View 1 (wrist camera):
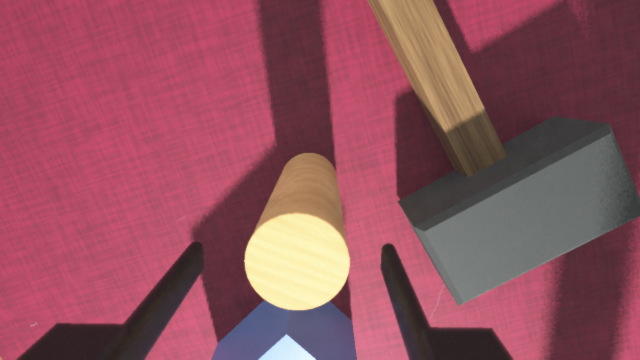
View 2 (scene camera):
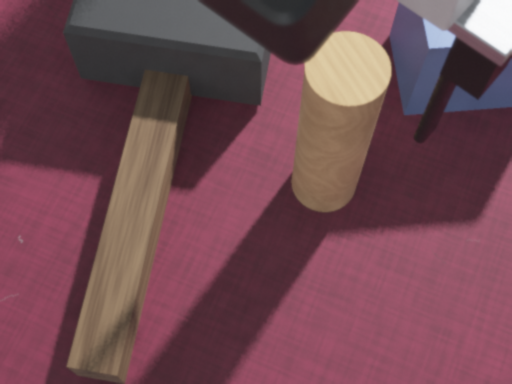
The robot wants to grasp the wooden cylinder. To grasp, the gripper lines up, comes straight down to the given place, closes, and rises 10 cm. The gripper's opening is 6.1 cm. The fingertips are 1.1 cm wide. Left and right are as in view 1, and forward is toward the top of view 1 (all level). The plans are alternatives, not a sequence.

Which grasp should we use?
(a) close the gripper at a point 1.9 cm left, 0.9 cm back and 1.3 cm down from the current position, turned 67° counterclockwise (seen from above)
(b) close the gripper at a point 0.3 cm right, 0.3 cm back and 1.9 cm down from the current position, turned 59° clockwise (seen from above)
(b)

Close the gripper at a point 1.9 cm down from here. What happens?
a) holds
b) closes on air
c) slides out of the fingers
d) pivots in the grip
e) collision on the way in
a

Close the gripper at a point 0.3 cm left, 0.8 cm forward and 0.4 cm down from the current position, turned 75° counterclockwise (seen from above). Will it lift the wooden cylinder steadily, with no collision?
Yes

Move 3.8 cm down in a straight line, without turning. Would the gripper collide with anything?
No.

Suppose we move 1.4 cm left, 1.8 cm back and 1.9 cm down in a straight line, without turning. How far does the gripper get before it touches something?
All the way

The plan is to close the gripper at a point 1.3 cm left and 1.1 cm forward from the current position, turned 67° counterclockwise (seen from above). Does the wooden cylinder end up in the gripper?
No.

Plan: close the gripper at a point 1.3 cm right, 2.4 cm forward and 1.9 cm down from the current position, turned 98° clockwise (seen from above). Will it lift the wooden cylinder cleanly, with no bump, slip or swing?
No.

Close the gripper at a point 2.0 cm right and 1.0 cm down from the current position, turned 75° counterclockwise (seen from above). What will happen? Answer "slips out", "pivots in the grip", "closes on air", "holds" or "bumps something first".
slips out

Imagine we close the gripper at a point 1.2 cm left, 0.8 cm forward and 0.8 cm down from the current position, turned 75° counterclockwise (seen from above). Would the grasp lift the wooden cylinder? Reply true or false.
false

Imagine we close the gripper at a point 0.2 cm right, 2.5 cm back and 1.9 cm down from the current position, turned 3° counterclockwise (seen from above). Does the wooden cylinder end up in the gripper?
No.

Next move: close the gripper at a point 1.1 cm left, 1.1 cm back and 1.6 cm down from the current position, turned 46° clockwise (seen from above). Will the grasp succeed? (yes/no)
no

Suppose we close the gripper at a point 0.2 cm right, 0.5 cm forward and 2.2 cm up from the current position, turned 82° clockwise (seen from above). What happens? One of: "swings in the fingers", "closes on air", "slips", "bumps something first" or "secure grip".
closes on air

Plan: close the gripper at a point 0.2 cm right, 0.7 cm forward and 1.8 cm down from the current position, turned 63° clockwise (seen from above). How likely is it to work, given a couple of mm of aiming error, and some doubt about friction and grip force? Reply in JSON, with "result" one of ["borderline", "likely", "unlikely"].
{"result": "likely"}
